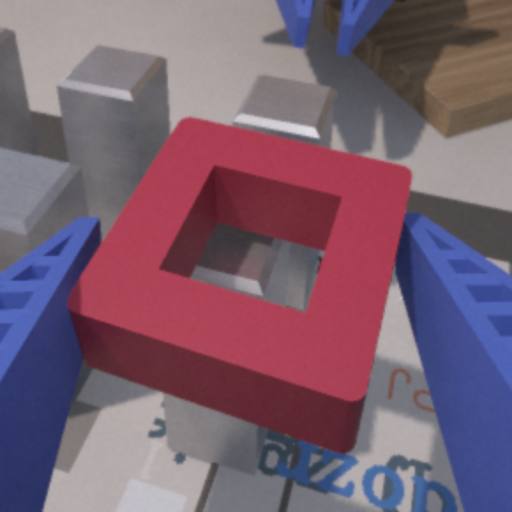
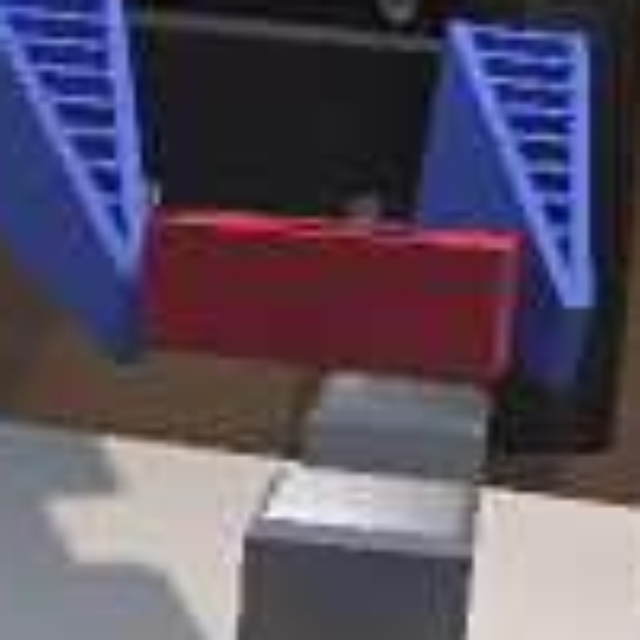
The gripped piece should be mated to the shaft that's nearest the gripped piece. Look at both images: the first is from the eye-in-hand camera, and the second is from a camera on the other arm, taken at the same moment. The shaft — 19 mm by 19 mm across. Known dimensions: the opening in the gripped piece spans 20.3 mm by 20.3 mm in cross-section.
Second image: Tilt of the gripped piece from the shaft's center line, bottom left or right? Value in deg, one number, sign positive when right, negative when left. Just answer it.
0
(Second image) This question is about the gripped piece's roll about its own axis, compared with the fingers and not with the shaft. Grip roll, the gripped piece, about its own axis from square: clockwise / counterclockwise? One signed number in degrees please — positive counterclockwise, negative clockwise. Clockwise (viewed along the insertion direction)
-20
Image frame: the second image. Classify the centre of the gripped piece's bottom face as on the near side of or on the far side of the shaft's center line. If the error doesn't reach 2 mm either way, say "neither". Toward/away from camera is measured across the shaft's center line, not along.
far side
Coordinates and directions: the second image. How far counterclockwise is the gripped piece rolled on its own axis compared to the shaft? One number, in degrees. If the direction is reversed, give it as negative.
-2
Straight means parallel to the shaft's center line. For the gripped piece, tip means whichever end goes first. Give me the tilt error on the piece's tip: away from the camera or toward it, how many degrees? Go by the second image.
Toward the camera, 6°
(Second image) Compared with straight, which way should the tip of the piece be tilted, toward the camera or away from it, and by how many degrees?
Away from the camera, 6°
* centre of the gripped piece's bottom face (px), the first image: [255, 288]
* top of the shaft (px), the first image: [225, 233]
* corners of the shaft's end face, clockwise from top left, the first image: [197, 192], [283, 212], [257, 281], [162, 257]
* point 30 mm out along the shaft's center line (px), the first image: [225, 87]
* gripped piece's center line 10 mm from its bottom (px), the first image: [255, 247]
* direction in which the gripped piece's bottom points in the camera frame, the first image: [0.00, 0.78, 0.62]
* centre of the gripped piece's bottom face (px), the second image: [336, 349]
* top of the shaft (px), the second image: [402, 394]
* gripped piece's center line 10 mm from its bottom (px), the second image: [343, 262]
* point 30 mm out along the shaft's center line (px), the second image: [425, 115]
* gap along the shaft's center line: 2.1 mm
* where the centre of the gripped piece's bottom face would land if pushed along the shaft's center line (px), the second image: [335, 366]
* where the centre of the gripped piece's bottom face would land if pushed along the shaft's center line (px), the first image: [254, 297]
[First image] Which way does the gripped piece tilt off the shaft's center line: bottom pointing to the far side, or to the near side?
far side
